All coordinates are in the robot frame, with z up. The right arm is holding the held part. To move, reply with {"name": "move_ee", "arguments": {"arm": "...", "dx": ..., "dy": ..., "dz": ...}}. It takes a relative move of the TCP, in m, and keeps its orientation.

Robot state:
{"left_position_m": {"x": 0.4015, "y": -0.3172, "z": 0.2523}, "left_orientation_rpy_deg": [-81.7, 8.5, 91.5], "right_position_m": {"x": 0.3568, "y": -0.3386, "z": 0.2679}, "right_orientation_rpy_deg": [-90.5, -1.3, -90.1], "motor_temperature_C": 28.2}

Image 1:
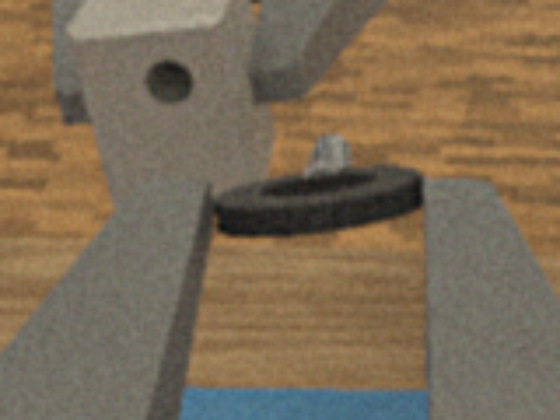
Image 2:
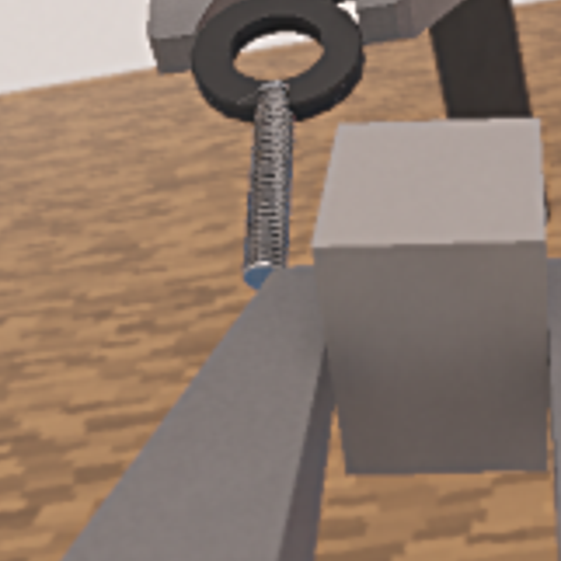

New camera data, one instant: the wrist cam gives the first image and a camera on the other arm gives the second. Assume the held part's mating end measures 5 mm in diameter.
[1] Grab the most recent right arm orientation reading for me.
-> [-90.5, -1.3, -90.1]

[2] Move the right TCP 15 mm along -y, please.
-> {"name": "move_ee", "arguments": {"arm": "right", "dx": 0.0000, "dy": -0.0150, "dz": 0.0000}}
